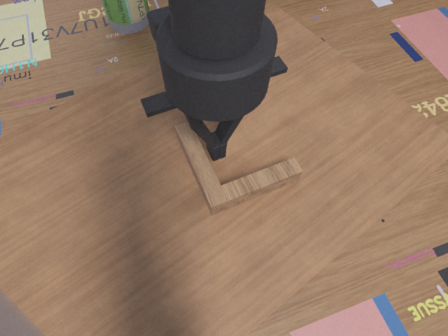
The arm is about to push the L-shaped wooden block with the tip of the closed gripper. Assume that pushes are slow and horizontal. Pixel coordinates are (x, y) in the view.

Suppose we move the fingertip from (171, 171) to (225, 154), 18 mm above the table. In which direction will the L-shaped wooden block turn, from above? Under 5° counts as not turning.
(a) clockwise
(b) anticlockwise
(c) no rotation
a

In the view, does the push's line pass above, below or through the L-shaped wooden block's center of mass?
Above it

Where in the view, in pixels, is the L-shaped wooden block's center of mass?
(226, 173)
